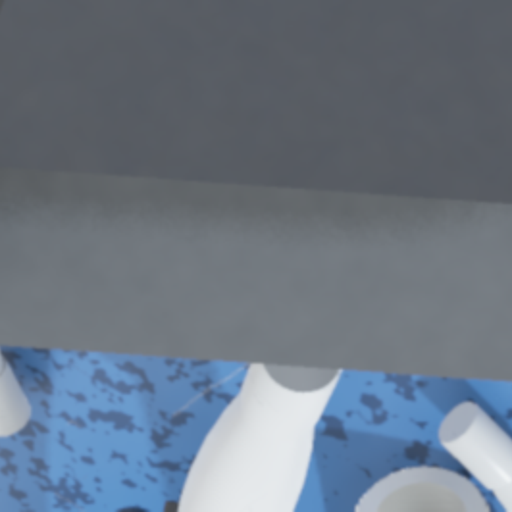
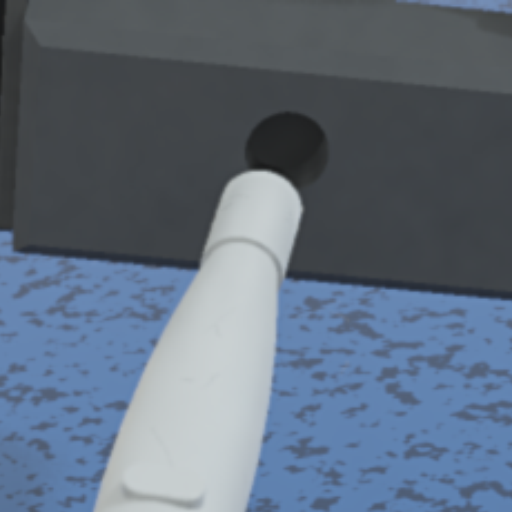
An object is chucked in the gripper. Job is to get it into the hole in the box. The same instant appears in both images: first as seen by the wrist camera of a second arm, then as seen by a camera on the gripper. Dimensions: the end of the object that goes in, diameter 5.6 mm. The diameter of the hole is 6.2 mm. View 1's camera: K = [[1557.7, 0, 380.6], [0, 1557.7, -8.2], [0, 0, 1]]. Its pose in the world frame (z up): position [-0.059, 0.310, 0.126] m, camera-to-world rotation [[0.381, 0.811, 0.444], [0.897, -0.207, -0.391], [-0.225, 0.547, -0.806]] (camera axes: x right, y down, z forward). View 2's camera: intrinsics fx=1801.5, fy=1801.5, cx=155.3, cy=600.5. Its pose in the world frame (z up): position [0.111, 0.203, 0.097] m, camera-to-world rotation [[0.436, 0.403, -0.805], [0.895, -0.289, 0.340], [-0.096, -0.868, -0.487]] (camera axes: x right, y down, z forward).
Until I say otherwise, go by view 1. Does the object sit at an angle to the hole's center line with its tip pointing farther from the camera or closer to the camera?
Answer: Closer

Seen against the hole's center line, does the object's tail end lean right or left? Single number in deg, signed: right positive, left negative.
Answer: -9

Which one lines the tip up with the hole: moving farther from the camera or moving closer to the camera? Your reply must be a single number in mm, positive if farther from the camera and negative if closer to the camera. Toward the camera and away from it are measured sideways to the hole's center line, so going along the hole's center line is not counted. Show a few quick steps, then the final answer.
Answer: View 1: tip at [301, 353], hole at [336, 282]
View 2: tip at [262, 204], hole at [286, 153]
Let g be the gap along the axis, d the offset away from view 1's camera, and s the offset to the right in view 1
s ≈ -1.9 mm
In view 1 it looks 4.6 mm out along the axis: 0.64 g - 0.77 d - 0.01 s = 4.6
In view 2 it looks 3.2 mm out along the axis: 0.35 g + 0.9 d + 0.25 s = 3.2
Solving: g = 8.2 mm, d = 0.9 mm
Final answer: -0.9
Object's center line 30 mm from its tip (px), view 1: [235, 504]
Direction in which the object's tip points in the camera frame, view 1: [0.22, -0.58, -0.78]
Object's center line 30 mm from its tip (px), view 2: [175, 490]
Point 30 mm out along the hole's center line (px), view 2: [306, 332]
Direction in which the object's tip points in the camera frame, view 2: [0.21, -0.71, 0.68]
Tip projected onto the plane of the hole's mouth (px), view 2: [259, 161]
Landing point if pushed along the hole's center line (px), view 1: [305, 269]

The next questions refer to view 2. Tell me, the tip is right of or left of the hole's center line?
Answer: Left
